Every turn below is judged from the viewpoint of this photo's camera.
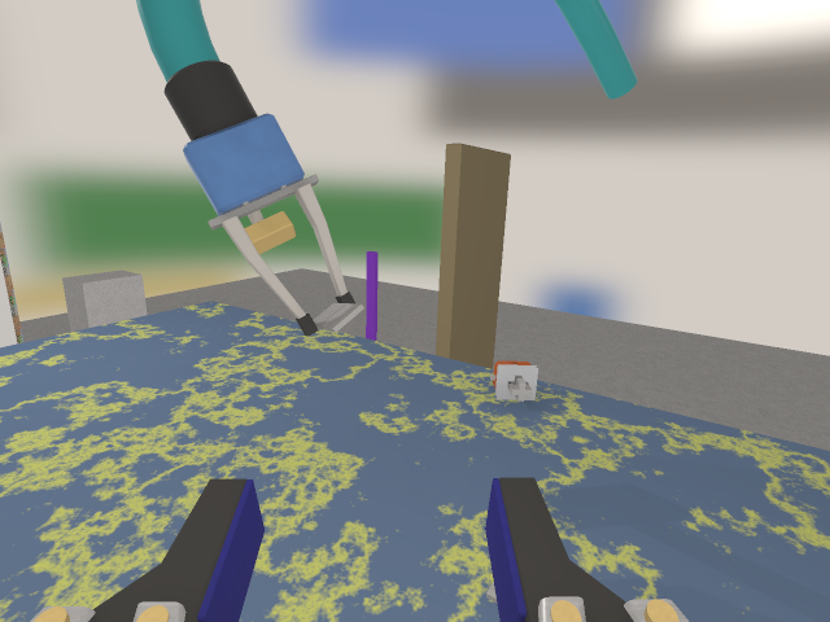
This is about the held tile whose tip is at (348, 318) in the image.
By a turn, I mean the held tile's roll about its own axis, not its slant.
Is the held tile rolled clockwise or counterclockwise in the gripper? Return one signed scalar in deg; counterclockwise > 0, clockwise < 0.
10.7
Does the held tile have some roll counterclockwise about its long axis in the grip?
Yes
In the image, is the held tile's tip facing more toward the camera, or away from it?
Toward
